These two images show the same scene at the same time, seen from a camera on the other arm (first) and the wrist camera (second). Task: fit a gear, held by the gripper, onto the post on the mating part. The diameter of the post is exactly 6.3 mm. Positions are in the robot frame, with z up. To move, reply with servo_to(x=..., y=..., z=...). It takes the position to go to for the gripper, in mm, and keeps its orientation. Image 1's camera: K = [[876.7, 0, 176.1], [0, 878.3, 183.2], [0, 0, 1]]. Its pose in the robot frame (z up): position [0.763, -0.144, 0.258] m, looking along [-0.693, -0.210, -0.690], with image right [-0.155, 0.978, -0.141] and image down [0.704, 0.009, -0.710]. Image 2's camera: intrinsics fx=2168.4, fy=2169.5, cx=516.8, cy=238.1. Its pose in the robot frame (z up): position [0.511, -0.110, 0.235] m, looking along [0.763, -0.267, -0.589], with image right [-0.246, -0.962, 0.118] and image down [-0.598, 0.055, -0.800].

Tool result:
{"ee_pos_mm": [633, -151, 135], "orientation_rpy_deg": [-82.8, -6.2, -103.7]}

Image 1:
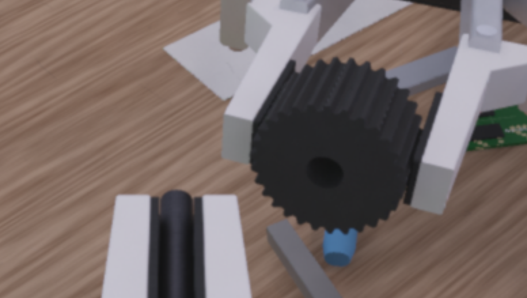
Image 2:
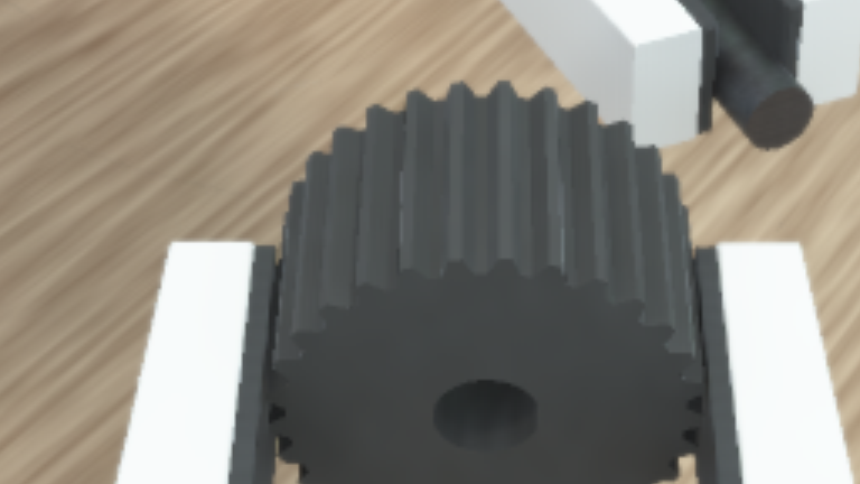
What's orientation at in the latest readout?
[-82.8, -6.2, -103.7]

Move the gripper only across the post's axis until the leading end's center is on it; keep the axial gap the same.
servo_to(x=638, y=-180, z=137)

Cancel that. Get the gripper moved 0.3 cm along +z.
servo_to(x=633, y=-151, z=138)
